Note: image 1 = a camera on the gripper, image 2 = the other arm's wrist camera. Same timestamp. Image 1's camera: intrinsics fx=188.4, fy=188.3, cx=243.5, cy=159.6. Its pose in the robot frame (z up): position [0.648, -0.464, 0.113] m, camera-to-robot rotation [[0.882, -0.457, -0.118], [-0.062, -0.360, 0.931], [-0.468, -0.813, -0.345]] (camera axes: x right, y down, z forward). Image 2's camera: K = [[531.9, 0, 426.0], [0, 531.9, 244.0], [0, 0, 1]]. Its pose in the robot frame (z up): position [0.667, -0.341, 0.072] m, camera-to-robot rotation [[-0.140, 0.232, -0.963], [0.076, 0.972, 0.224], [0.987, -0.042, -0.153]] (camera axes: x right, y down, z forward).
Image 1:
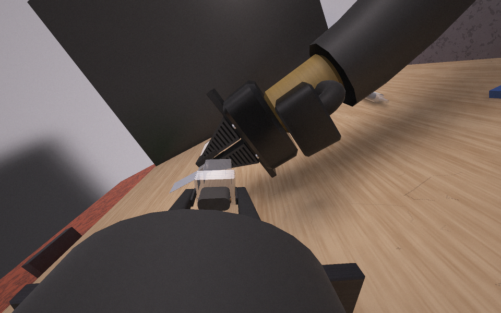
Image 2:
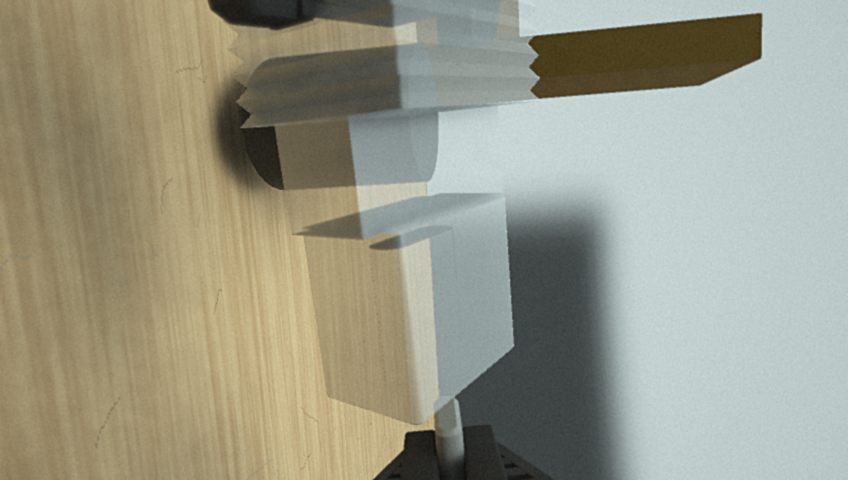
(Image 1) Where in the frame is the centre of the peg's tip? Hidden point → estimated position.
(203, 169)
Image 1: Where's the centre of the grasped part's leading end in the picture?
(218, 166)
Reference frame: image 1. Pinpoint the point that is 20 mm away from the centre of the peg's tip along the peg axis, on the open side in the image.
(200, 178)
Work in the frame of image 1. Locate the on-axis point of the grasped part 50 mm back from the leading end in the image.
(214, 198)
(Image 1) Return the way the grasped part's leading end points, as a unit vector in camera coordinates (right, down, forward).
[-0.07, -0.37, 0.92]
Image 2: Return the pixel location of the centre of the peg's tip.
(446, 411)
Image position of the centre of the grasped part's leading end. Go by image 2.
(426, 370)
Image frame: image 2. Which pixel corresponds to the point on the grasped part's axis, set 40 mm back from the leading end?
(392, 33)
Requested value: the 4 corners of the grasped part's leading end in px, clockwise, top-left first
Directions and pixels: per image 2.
(323, 397), (431, 330), (516, 346), (419, 428)
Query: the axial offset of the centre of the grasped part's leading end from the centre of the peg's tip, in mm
17.5 mm
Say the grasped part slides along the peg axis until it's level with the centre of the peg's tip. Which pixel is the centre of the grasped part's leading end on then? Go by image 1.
(219, 159)
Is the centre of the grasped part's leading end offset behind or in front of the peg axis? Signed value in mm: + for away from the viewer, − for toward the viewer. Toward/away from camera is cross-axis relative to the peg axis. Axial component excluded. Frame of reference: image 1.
-14.2
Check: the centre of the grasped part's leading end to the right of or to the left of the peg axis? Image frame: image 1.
Right
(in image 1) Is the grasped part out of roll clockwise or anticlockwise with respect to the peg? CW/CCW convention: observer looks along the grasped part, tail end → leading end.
Clockwise
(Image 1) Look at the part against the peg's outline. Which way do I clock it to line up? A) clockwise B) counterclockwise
B
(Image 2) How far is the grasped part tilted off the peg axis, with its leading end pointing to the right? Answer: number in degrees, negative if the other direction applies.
0
